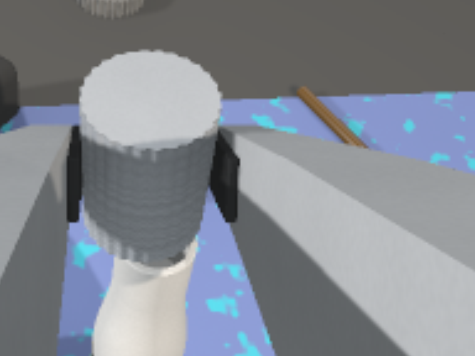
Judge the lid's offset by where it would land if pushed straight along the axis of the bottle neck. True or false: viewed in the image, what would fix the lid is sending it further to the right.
True

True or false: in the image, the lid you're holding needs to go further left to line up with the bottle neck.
False

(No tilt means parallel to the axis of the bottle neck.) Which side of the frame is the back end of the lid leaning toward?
Left
